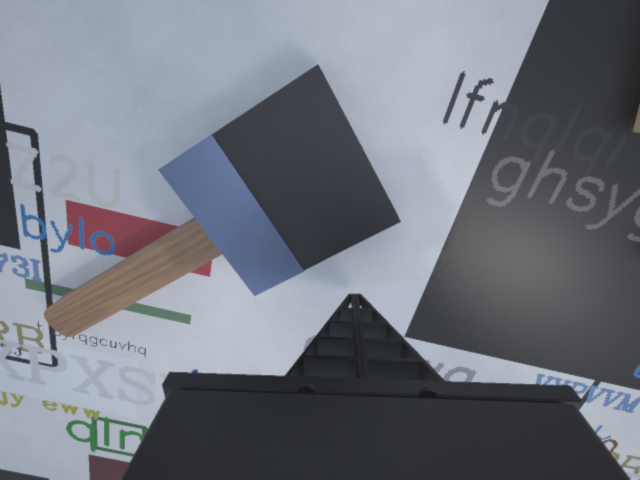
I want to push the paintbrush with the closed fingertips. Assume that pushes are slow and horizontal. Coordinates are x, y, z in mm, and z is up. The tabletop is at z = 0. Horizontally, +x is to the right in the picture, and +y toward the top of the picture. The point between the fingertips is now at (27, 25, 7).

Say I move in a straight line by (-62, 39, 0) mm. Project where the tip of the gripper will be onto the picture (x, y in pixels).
(210, 214)

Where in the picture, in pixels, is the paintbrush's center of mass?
(229, 222)

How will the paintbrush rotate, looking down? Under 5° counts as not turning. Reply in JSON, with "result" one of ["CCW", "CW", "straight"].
{"result": "straight"}

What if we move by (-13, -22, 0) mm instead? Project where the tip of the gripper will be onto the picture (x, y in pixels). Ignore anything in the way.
(325, 335)

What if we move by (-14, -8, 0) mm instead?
(325, 310)

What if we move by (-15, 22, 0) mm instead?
(322, 253)
